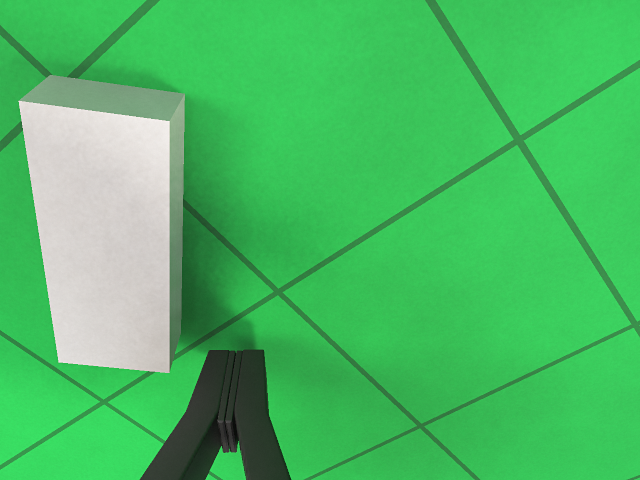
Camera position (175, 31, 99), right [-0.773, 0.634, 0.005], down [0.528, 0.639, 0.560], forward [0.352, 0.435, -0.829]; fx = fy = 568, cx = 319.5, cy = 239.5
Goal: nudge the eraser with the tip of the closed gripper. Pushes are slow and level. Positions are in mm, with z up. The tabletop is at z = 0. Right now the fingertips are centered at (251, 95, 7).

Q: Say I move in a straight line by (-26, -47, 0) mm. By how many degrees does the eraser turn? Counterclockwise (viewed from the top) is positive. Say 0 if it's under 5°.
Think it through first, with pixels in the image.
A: The push goes from (238, 365) to (160, 159).
In the image, it goes mostly up.
The center of mass is at (116, 239).
The push's line passes right of the center of mass.
Pushing up, right of the center of mass, turns it counterclockwise.
Answer: 12

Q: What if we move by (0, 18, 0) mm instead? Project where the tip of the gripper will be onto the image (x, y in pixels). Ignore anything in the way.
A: (290, 405)

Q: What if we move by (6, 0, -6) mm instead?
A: (224, 357)
